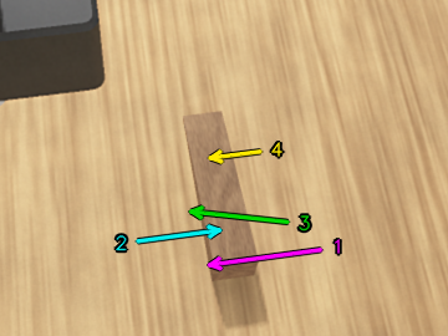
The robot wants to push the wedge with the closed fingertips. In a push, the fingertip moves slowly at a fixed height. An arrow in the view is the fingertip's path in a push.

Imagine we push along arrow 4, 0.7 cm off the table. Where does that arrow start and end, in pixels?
From [260, 151] to [210, 157]

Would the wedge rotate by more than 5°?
Yes
